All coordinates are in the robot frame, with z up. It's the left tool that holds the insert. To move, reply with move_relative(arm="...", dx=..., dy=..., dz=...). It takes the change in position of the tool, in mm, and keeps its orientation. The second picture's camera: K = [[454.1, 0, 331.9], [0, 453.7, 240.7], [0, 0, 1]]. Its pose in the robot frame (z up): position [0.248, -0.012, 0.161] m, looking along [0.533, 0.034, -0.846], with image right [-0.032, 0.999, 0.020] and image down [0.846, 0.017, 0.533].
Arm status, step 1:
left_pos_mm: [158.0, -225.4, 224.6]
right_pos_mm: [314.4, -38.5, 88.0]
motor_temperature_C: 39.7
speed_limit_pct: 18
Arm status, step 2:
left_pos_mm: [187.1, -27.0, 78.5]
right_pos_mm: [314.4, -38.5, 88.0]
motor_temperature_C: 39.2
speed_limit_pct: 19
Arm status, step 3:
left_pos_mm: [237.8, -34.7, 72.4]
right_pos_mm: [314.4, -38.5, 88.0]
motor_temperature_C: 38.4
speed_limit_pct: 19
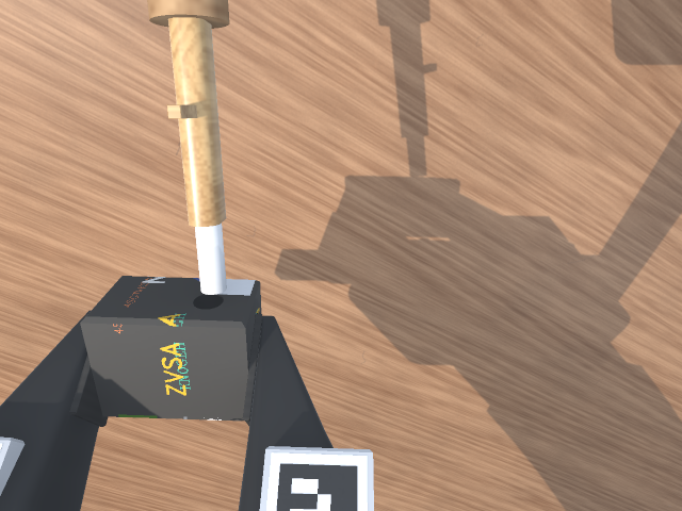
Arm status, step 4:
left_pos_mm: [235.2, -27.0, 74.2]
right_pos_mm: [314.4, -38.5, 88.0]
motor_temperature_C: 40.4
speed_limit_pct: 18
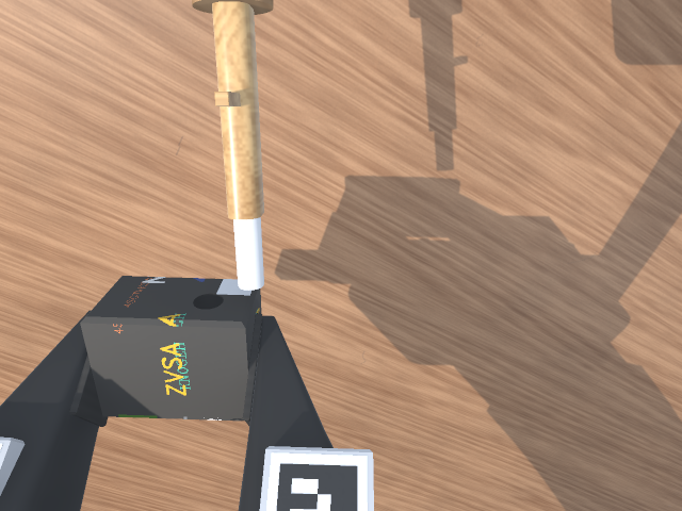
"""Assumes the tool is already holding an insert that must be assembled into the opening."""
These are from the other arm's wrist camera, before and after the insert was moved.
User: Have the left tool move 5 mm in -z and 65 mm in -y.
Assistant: move_relative(arm="left", dx=0.0, dy=-65.0, dz=-5.0)
